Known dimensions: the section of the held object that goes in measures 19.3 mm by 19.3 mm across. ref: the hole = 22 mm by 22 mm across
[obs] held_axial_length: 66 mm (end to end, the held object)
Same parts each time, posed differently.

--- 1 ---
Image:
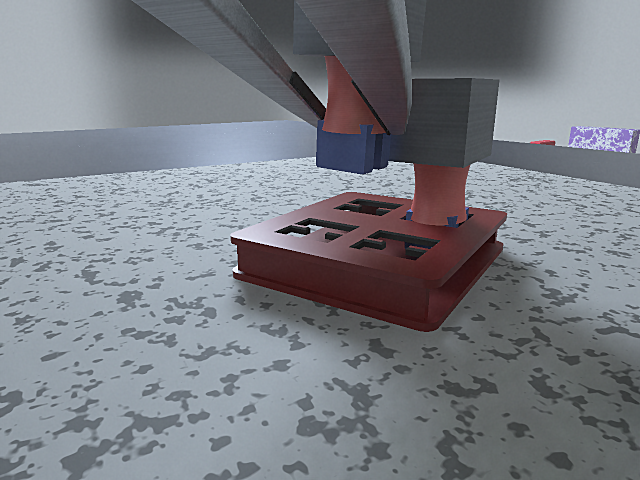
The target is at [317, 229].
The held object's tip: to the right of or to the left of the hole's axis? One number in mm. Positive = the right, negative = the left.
+12.5
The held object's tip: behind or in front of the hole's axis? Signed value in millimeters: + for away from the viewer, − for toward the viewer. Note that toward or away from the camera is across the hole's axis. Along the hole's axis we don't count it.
+3.6
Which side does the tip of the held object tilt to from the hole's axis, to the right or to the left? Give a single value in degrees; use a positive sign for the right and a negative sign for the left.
-3
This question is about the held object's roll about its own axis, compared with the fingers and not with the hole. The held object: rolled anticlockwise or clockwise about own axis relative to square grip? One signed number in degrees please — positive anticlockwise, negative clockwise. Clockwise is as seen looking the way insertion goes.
0
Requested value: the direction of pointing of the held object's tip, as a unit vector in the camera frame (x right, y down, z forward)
[-0.04, 0.94, 0.33]

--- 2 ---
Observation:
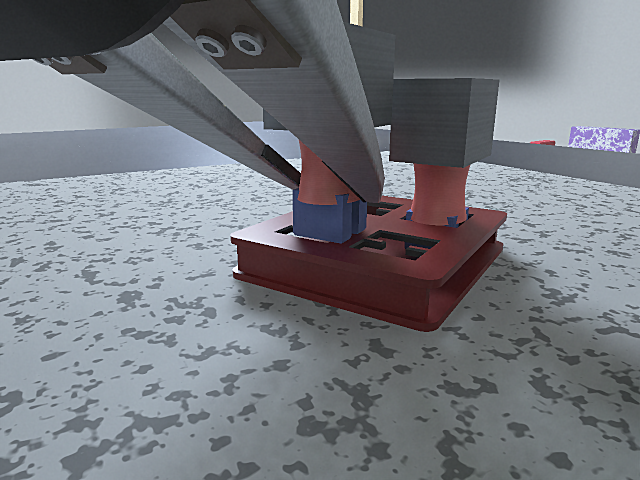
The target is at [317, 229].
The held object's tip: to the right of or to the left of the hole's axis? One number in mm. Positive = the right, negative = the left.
+4.7
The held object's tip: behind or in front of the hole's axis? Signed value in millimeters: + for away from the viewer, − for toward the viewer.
-5.9
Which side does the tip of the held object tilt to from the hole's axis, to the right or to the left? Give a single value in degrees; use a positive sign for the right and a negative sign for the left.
0
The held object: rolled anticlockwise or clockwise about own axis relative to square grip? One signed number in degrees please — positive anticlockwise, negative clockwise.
+3
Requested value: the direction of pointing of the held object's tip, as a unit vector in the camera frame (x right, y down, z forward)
[0.00, 0.95, 0.31]

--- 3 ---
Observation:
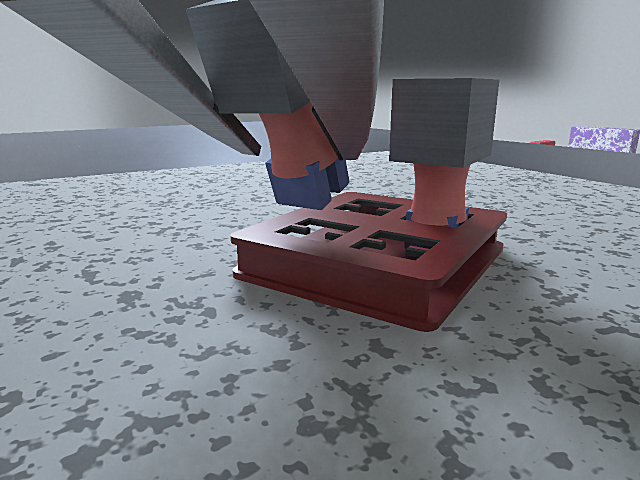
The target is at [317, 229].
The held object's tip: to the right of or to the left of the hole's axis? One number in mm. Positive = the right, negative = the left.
-1.4
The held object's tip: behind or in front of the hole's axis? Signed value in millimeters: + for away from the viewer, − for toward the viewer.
-2.4
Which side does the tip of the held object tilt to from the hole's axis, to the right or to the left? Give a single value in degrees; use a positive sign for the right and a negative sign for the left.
+11
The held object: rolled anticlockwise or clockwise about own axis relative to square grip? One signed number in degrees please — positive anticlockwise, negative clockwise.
-13
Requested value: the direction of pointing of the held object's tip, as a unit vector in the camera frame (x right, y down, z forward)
[0.19, 0.82, 0.53]
